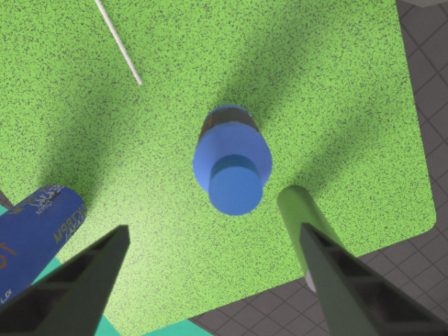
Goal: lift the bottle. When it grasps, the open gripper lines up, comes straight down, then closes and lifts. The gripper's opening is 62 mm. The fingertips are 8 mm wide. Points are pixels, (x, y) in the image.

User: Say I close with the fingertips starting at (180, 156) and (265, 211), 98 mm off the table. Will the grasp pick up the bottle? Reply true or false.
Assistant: true
